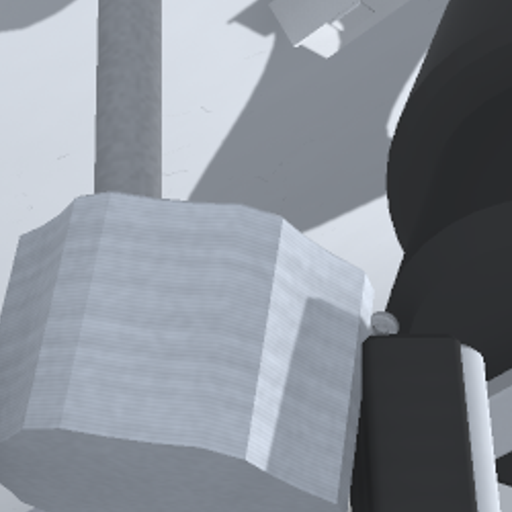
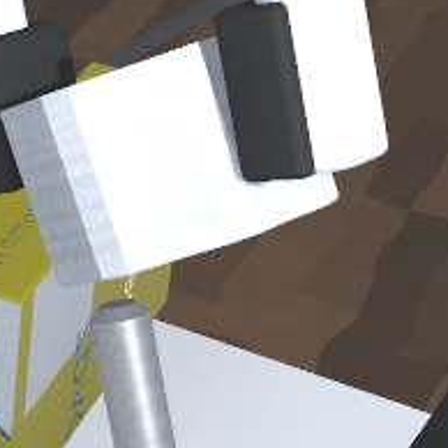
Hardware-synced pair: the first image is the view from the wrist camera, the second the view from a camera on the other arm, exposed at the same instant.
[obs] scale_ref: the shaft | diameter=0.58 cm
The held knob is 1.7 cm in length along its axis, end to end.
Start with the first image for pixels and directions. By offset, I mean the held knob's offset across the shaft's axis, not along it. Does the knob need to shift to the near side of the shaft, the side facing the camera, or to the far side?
far
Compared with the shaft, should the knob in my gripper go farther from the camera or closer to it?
It should go farther from the camera.
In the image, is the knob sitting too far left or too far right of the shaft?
Right
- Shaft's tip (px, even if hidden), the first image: [127, 264]
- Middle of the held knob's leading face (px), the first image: [194, 276]
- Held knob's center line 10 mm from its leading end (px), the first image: [172, 398]
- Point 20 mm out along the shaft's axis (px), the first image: [125, 502]
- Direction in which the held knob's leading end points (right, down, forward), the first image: [0.18, -0.89, 0.41]
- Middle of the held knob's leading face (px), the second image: [198, 241]
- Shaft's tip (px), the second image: [116, 303]
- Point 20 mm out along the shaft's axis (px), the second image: [76, 95]
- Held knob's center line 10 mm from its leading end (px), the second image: [164, 140]
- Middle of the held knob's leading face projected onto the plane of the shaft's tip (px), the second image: [206, 284]
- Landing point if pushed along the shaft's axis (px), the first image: [194, 227]
